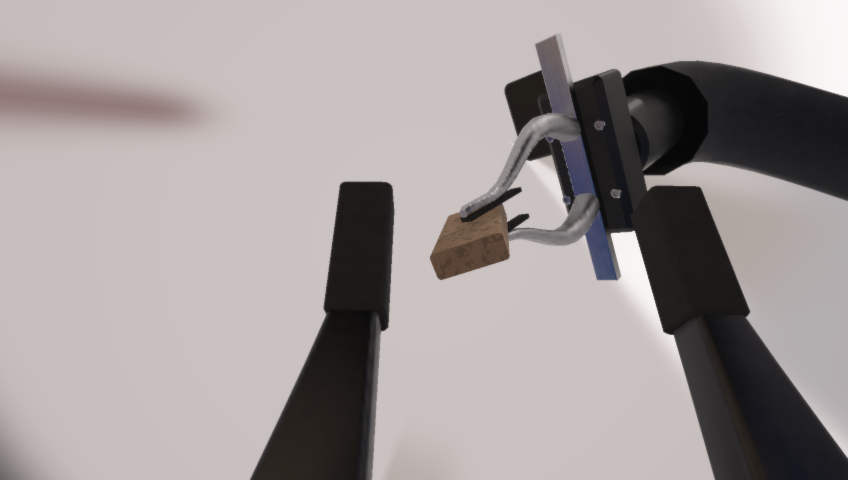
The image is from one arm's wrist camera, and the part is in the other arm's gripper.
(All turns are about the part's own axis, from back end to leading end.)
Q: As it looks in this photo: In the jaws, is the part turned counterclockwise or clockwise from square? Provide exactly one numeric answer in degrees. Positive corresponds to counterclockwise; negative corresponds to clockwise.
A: 2.5
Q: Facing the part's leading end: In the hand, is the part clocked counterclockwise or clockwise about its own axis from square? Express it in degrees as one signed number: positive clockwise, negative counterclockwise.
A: -2.5
